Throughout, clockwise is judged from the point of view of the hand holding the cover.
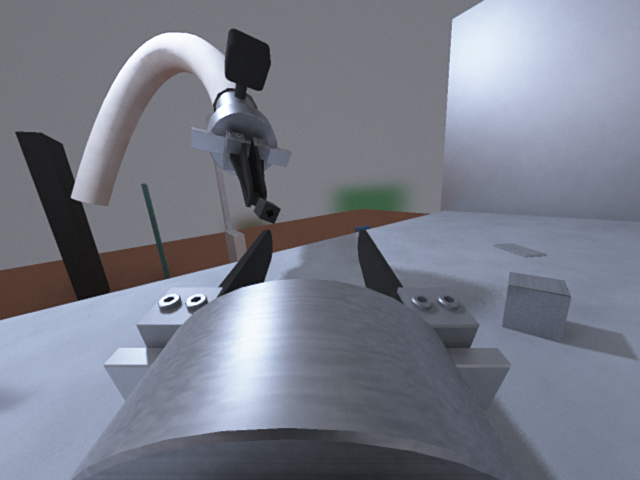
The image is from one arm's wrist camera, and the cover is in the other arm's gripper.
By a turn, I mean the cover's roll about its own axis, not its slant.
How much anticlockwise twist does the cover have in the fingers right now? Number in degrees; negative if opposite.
16
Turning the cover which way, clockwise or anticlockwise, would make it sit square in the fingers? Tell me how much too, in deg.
Clockwise, 16 deg
